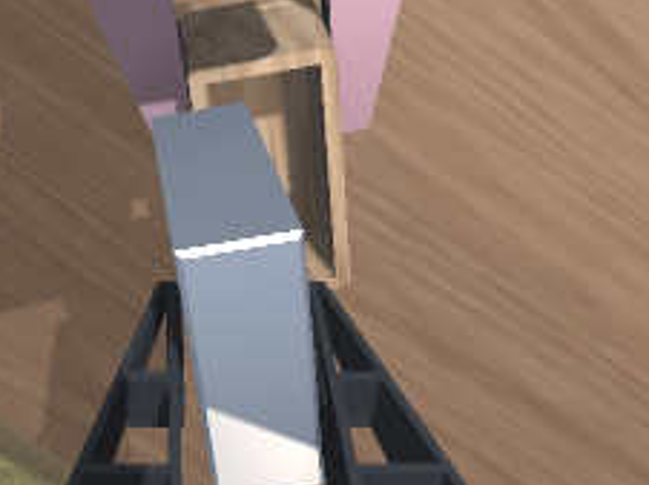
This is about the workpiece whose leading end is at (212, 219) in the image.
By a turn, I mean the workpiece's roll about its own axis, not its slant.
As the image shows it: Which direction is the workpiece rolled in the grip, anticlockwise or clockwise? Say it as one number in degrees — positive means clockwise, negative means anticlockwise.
-9

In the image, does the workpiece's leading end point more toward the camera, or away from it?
away

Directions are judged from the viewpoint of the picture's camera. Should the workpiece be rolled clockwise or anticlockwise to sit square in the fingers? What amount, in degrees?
clockwise, 9 degrees
